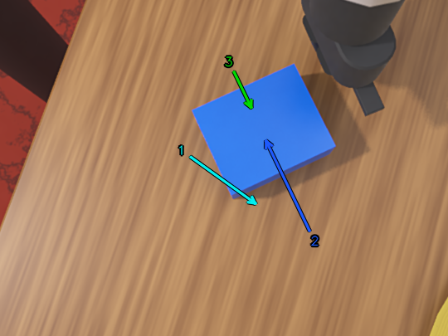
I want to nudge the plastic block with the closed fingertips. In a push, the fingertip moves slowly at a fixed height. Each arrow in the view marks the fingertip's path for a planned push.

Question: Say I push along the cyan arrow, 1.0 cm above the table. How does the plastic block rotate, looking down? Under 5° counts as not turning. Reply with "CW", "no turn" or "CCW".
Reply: CCW
